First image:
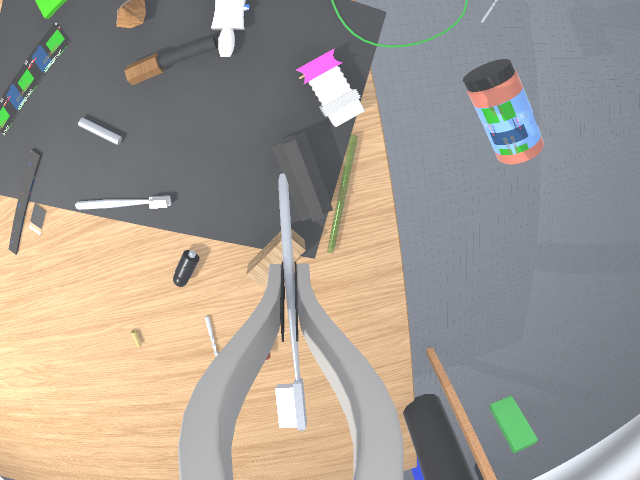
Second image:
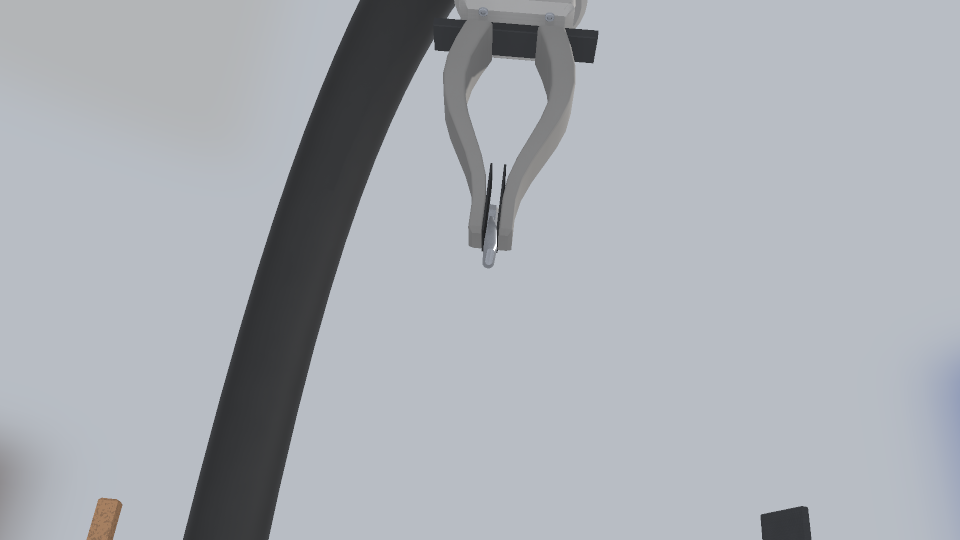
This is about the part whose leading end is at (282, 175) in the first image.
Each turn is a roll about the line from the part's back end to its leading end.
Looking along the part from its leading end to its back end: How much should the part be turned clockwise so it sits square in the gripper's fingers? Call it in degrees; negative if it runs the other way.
-6
